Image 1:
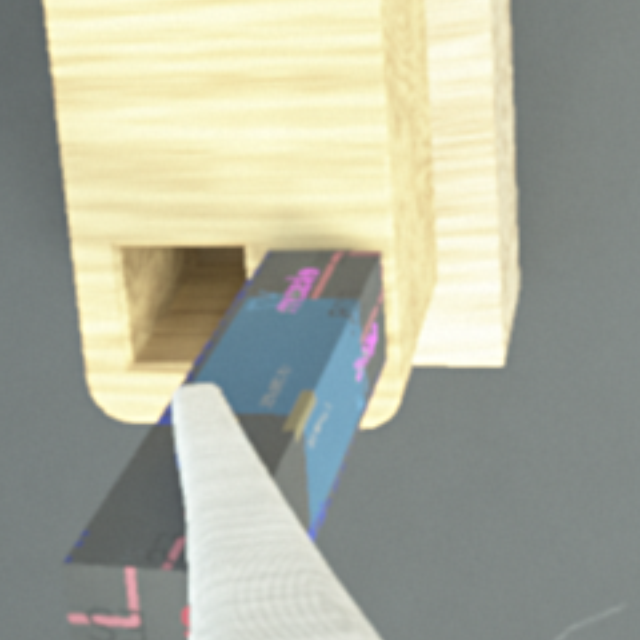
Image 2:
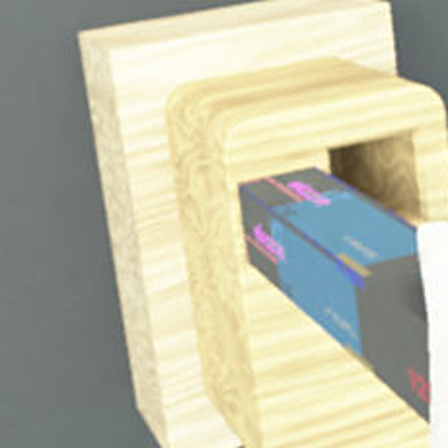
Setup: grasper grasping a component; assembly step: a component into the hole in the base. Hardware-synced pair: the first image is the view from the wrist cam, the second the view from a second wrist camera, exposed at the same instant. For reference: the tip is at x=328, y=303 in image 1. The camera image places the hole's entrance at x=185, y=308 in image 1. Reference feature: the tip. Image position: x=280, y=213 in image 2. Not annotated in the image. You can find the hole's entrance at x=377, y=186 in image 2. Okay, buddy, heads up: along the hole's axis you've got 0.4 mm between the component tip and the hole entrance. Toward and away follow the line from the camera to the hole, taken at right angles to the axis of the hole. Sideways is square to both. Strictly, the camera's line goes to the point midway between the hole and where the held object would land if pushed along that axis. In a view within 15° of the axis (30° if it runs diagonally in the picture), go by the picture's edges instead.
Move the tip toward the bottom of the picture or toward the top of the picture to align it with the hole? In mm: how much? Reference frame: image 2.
3.4 mm up

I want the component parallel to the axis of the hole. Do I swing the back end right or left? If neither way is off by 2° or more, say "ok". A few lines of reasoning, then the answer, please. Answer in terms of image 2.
Tip at x=280, y=213
50 mm back along its center line: x=395, y=298
If it were straight, that would be at x=390, y=293
The difference has a component of 5.2 px right
At about 6.2 px/mm, that's 5.2 / 6.2 = 0.8 mm
Its back end leans asin(0.8 / 50) = 1° that way, so its tip points left
So: ok

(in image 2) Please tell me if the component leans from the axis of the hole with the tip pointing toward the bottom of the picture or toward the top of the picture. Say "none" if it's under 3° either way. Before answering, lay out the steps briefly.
Tip at x=280, y=213
50 mm back along its center line: x=395, y=298
If it were straight, that would be at x=390, y=293
The difference has a component of 5.3 px toward the bottom of the picture
At about 6.45 px/mm, that's 5.3 / 6.45 = 0.8 mm
Its back end leans asin(0.8 / 50) = 1° that way, so its tip points toward the top of the picture
So: none

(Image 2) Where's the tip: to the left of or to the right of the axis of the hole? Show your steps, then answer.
Tip at x=280, y=213, hole at x=377, y=186
Gap along the axis ≈ 0.4 mm
Pushed straight in, it lands at x=280, y=213
Its miss has a component of 98.2 px left
Scale that way ≈ 5.04 px/mm
Offset = 98.2 / 5.04 = 19.5 mm
So: Left

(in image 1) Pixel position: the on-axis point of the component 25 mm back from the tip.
x=290, y=376

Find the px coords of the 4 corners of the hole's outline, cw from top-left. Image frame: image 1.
x=118, y=248, x=243, y=248, x=253, y=368, x=130, y=366

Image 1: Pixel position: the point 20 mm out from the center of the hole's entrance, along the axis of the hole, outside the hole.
x=148, y=366

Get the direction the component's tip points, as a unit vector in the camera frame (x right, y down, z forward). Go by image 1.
[0.32, -0.31, 0.90]

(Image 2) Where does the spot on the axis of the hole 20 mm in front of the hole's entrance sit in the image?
x=423, y=211

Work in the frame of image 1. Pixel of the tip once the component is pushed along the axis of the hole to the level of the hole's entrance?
x=328, y=302

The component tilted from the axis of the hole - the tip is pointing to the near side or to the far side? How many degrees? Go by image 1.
0°
